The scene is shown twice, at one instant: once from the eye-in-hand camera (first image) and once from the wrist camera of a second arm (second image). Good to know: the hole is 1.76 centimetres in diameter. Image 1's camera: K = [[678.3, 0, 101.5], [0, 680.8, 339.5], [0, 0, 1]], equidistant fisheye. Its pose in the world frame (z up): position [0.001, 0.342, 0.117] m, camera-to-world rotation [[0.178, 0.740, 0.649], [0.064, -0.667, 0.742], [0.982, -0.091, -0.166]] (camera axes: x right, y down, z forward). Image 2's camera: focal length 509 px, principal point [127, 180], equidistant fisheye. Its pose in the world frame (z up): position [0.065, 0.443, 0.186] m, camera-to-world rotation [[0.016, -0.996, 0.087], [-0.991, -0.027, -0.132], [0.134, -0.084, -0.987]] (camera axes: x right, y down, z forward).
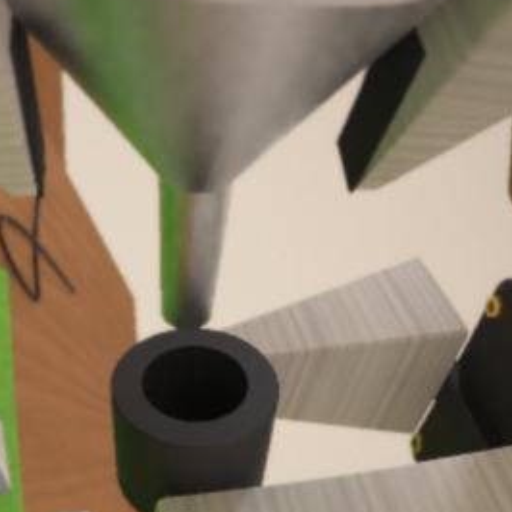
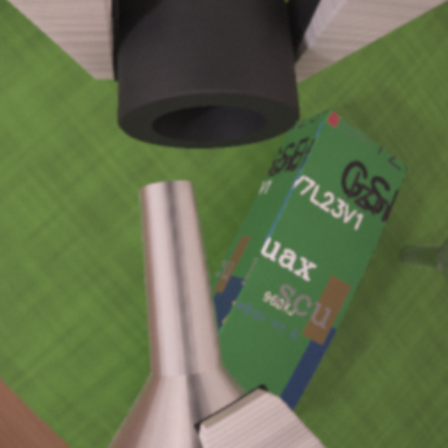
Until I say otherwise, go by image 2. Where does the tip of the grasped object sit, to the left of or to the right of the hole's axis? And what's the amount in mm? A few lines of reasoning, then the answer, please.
Leading end at [166, 187], hole at [209, 125]
Gap along the axis ≈ 9.5 mm
Pushed straight in, it lands at [165, 126]
Its miss has a component of 43.9 px to the left
Scale that way ≈ 6.56 px/mm
Offset = 43.9 / 6.56 = 6.7 mm
=> Left, 6.7 mm

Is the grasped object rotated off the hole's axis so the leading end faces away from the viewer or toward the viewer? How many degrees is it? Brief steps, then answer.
If it were straight, the grasped object would be seen about 79° from end-on
It's seen about 78° from end-on
Its rear end leans 79 - 78 = 1° toward the viewer, so its leading end points away from the viewer
=> Away, 1°
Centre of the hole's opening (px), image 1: [195, 382]
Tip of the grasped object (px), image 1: [186, 311]
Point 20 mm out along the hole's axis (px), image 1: [199, 283]
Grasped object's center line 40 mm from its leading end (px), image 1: [201, 83]
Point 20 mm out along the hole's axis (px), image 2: [213, 258]
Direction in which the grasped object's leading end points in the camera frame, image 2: [-0.10, -0.97, 0.22]
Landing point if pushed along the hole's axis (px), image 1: [185, 354]

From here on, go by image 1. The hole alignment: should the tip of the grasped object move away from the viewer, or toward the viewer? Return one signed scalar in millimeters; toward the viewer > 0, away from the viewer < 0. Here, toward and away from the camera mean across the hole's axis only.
+6.4

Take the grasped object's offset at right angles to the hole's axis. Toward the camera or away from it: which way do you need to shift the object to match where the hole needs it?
Toward

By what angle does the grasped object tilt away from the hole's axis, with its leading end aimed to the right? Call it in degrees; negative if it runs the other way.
-2
